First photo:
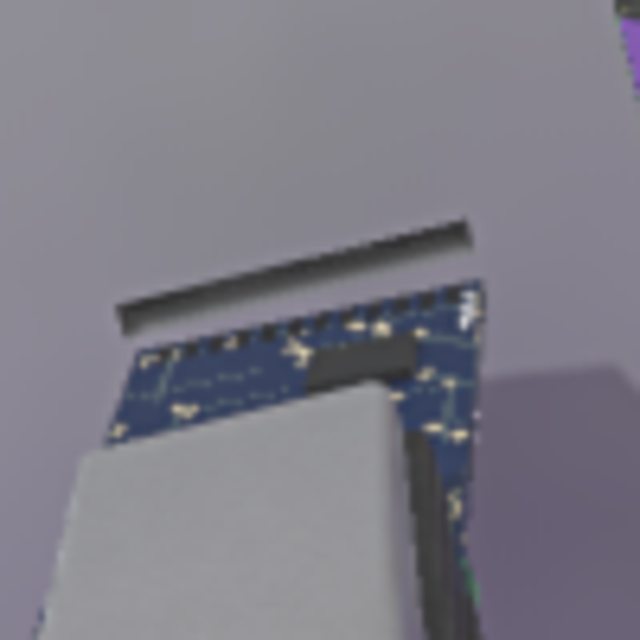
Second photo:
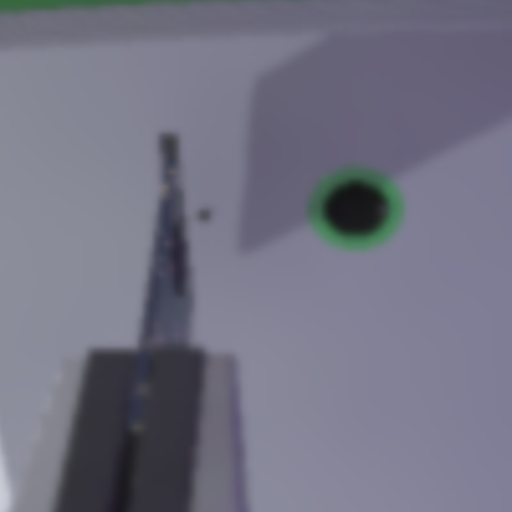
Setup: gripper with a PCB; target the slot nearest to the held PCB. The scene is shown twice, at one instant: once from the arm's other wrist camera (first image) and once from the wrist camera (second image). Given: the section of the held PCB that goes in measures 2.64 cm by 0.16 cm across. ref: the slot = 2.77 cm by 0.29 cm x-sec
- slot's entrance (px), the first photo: (295, 279)
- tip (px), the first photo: (311, 323)
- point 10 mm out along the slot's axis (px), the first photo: (295, 327)
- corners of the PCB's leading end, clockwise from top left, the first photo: (137, 349), (481, 277), (487, 297), (143, 368)
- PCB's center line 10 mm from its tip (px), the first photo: (298, 377)
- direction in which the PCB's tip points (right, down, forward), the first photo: [0.10, -0.24, 0.97]
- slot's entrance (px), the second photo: (176, 216)
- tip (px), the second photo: (180, 233)
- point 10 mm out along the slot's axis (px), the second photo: (170, 250)
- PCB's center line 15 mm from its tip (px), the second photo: (172, 297)
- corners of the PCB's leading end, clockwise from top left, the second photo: (165, 157), (177, 157), (194, 302), (183, 303)
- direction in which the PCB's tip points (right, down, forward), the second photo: [-0.01, -0.64, 0.77]
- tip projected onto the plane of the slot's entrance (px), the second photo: (184, 210)
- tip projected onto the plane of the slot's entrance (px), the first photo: (310, 291)

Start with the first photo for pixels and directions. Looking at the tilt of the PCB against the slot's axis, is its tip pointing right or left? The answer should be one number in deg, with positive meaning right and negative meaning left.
5.7

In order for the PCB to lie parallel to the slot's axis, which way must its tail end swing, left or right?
right

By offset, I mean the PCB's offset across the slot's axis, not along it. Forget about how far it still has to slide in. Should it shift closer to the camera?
Yes

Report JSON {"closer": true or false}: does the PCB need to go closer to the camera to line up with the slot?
{"closer": true}

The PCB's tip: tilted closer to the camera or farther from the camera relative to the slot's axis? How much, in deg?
1.1° closer

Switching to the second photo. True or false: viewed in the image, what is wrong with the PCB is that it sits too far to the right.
True

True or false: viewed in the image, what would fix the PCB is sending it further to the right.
False
